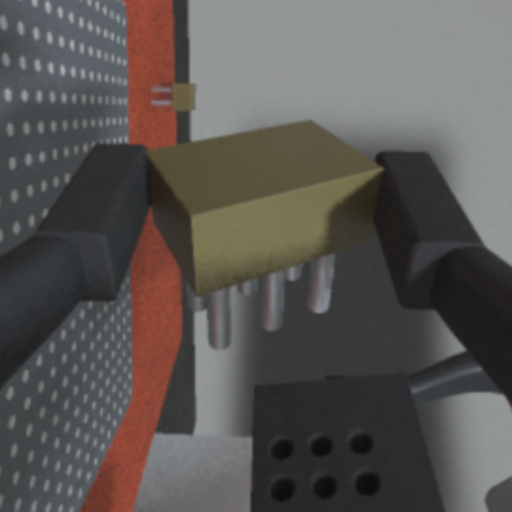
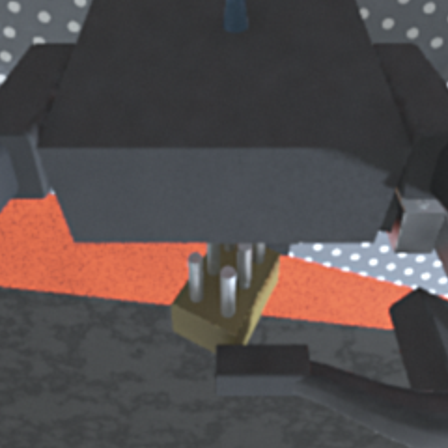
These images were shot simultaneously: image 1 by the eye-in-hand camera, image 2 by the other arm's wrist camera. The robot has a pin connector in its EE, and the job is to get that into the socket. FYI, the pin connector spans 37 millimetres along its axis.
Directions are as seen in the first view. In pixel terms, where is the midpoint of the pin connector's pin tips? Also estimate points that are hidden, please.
[258, 304]
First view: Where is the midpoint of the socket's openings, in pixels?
[321, 463]
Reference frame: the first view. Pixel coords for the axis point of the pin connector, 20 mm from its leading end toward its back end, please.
[260, 232]
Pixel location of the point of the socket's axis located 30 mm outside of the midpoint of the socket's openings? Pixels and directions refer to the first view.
[312, 400]
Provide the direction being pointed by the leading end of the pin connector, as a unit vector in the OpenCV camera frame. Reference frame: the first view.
[-0.03, 0.84, 0.54]
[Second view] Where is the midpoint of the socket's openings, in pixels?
[233, 122]
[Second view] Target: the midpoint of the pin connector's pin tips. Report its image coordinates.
[228, 238]
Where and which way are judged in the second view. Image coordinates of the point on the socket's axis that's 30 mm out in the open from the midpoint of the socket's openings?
[232, 199]
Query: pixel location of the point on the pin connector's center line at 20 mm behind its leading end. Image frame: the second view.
[228, 276]
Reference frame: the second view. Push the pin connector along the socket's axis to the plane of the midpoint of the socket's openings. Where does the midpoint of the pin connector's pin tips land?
[230, 96]
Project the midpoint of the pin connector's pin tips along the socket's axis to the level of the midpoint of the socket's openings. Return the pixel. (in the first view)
[291, 464]
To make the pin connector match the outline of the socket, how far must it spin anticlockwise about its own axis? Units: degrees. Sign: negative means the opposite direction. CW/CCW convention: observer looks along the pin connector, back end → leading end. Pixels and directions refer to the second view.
-28.0
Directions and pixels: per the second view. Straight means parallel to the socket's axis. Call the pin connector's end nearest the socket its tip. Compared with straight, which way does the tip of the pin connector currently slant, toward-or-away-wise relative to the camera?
Away from the camera
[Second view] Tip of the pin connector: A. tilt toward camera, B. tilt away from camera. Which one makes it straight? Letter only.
A
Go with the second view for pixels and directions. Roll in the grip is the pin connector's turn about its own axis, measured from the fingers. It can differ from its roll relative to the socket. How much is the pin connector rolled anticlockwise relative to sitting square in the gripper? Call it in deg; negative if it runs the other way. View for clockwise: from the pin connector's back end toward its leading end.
28.0
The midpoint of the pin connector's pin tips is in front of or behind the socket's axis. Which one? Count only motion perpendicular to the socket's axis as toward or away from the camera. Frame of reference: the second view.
behind
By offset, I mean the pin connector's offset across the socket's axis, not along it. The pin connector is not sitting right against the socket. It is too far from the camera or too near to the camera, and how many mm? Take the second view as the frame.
Too far from the camera, by 8.9 mm.
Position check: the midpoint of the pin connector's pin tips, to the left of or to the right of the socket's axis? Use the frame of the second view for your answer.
left
